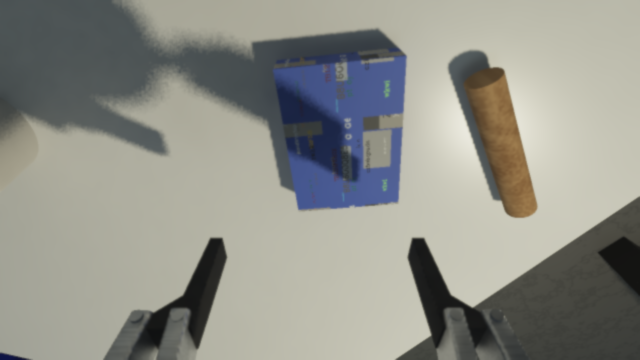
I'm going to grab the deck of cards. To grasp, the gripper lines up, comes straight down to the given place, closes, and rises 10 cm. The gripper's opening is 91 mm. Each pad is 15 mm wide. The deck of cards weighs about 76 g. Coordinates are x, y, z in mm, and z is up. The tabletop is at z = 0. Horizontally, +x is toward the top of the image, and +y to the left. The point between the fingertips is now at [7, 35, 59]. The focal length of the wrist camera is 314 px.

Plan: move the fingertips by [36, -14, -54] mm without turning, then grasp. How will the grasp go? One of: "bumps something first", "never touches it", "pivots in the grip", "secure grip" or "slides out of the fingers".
secure grip

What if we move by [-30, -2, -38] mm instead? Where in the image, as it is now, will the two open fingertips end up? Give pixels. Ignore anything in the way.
[250, 237] and [391, 237]

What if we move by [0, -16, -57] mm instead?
[271, 181] and [413, 181]

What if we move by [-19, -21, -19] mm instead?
[276, 246] and [433, 246]

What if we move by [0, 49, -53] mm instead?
[167, 186] and [311, 186]

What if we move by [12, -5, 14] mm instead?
[224, 253] and [433, 253]

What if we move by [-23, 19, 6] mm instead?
[193, 287] and [369, 287]

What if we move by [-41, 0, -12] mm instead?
[241, 282] and [393, 281]

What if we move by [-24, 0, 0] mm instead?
[232, 279] and [402, 279]
